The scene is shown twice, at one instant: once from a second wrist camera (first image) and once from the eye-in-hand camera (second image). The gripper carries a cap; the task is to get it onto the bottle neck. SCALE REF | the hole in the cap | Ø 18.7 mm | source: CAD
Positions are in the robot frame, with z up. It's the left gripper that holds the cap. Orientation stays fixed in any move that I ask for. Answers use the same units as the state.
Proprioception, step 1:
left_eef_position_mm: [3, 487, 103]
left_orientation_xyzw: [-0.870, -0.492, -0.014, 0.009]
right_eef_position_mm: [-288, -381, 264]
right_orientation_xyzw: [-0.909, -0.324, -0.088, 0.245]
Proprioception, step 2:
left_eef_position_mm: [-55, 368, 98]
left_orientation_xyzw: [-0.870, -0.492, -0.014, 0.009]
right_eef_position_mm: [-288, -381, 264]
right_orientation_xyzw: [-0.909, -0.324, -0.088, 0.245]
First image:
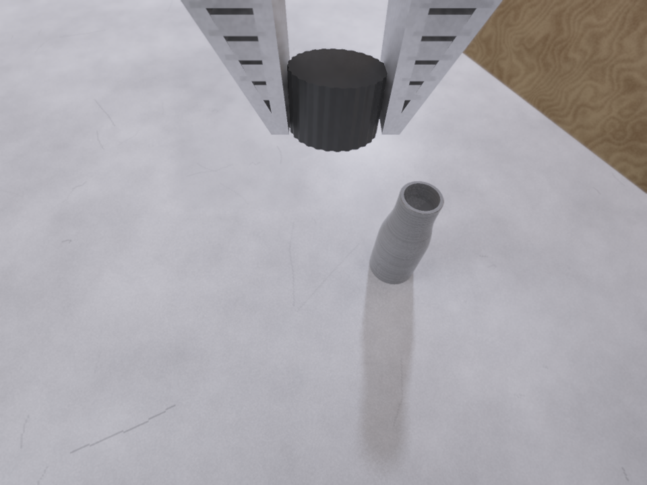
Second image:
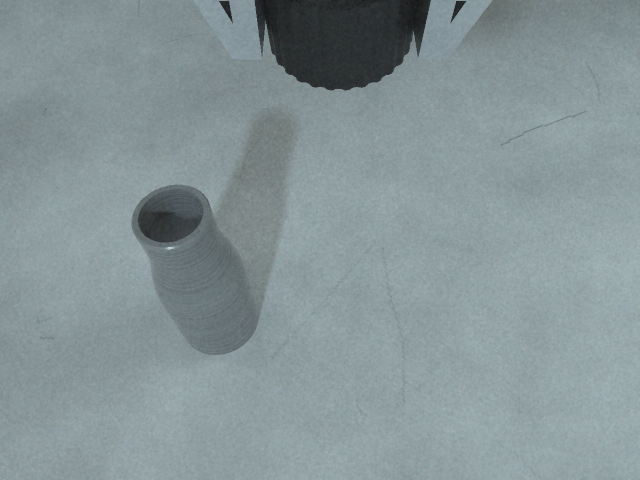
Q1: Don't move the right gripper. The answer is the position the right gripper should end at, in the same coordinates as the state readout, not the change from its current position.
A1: [-288, -381, 264]

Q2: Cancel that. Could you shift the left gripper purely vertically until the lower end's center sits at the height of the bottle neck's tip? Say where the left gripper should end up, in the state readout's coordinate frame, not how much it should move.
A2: [-55, 368, 59]
